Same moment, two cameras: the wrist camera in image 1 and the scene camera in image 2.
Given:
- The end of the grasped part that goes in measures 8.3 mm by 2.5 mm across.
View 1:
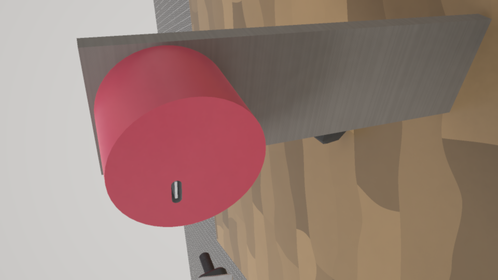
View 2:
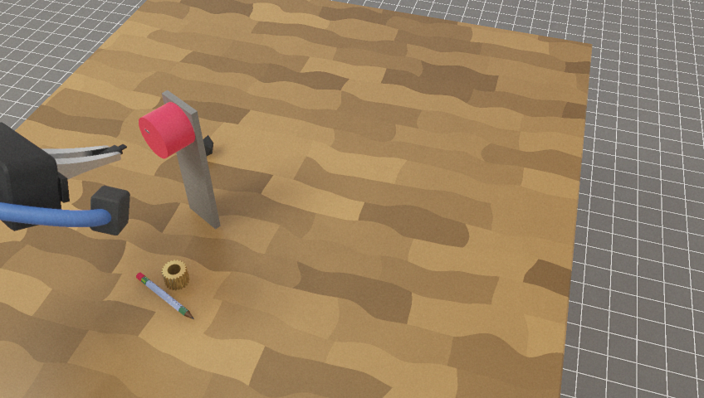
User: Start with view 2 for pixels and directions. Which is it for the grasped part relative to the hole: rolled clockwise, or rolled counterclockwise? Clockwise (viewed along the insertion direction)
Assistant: Counterclockwise
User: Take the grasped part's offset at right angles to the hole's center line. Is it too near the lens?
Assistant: Yes
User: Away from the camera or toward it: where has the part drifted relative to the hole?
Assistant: Toward it
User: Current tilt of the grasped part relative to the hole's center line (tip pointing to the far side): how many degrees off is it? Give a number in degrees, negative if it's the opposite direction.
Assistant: 0
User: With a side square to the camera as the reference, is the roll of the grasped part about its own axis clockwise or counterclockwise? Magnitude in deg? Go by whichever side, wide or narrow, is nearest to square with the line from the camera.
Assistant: Hard to tell from this view: probably between 63 degrees clockwise and 9 degrees clockwise. I'd look again from closer, or from another side.
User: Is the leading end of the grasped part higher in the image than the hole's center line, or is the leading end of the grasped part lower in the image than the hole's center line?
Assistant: Lower
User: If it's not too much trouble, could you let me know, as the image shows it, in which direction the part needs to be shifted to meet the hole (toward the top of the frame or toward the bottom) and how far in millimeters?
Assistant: Toward the top of the frame, 2 mm
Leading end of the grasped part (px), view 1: (206, 261)
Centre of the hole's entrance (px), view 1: (176, 192)
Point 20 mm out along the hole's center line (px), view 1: (195, 243)
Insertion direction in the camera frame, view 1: [-0.38, -0.57, 0.73]
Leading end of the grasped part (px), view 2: (125, 145)
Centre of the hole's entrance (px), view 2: (147, 131)
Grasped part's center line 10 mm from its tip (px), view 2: (116, 150)
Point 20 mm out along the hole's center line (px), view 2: (130, 140)
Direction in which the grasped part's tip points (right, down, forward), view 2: [0.69, -0.52, 0.51]
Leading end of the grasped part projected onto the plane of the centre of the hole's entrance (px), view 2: (148, 132)
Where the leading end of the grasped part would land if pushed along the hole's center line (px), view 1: (179, 187)
